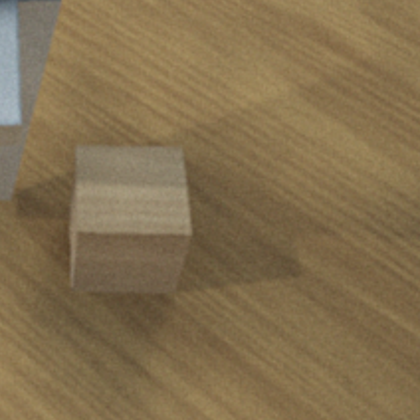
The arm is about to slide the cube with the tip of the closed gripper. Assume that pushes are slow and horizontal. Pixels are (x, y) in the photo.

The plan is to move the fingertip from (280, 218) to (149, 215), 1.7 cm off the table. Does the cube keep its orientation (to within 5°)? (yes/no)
yes

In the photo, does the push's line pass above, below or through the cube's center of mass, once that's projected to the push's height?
Through it

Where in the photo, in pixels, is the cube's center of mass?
(125, 220)
